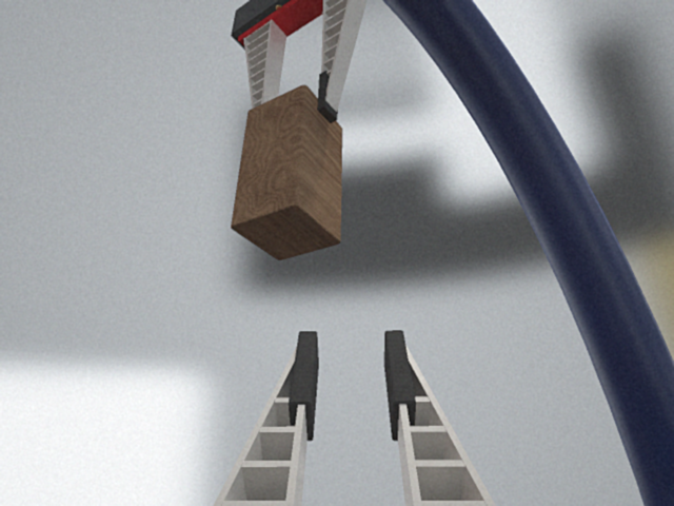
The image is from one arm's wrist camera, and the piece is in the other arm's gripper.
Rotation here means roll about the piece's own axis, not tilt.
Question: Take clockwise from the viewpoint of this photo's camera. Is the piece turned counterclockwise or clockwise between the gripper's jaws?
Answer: clockwise
